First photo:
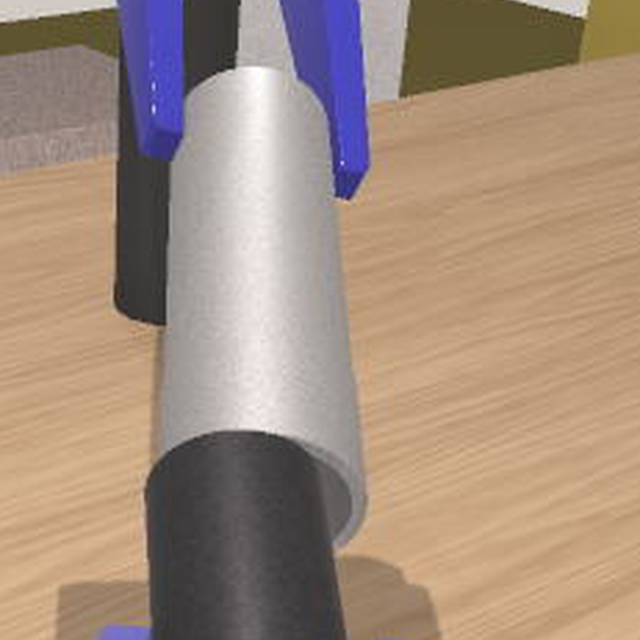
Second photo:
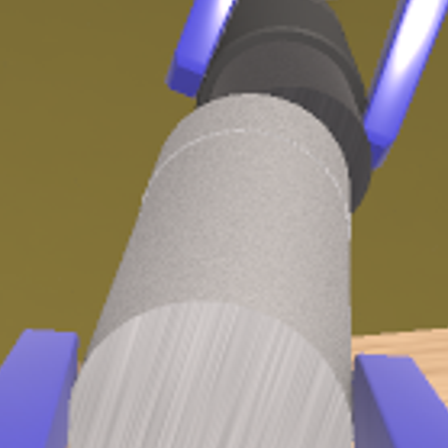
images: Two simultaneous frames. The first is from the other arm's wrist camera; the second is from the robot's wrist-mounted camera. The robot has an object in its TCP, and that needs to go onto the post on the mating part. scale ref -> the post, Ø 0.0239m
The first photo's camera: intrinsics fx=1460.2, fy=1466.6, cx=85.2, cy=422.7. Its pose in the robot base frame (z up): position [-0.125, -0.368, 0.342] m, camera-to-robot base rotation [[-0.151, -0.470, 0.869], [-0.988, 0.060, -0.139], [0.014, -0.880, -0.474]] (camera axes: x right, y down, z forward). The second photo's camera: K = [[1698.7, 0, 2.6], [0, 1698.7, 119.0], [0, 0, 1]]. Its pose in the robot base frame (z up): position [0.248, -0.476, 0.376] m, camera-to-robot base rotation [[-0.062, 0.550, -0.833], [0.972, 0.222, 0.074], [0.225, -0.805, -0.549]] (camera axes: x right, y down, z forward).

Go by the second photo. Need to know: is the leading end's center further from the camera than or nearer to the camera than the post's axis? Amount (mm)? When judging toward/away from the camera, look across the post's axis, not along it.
2.4 mm further
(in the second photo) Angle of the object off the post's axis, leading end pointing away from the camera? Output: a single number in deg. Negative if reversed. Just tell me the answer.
1
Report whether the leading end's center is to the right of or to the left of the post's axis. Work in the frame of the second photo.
Left
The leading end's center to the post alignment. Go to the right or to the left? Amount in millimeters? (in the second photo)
6.2 mm right
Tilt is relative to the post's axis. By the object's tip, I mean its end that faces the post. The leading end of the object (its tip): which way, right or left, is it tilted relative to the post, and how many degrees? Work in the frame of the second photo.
Right, 4°
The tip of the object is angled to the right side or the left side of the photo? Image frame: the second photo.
It is angled to the right side.
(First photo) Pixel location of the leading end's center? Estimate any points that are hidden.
[262, 507]
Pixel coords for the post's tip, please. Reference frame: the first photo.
[232, 490]
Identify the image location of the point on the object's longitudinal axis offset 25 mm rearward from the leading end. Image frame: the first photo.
[258, 382]
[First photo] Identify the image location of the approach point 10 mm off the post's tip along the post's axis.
[227, 436]
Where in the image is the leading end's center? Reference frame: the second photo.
[250, 187]
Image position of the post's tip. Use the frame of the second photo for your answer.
[290, 164]
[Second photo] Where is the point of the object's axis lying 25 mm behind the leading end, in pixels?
[242, 238]
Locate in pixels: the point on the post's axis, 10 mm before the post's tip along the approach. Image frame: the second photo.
[294, 183]
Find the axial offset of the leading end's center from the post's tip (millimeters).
1.1
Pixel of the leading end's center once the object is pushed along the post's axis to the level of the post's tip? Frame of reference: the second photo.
[250, 185]
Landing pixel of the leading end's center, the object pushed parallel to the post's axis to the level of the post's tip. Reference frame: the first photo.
[262, 514]
